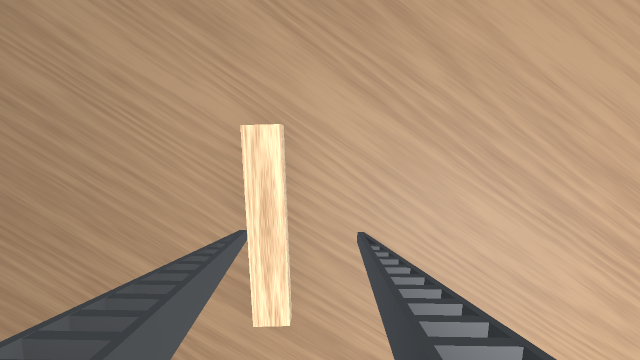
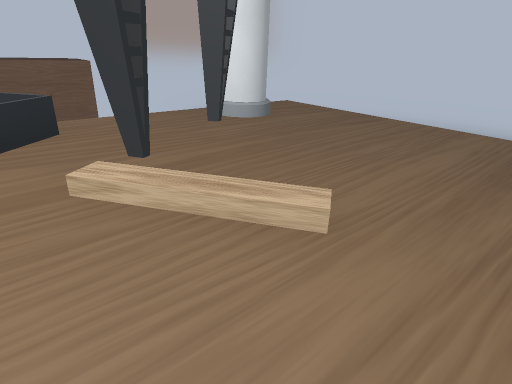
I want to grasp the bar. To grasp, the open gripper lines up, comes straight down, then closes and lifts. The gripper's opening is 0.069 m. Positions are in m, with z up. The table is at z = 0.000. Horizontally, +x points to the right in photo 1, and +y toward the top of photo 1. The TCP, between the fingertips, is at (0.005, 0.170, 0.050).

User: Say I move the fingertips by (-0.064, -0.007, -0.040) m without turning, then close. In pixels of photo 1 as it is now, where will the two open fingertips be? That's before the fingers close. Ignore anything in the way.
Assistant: (178, 226) and (267, 227)

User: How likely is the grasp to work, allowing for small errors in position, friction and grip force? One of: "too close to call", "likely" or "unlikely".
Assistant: unlikely
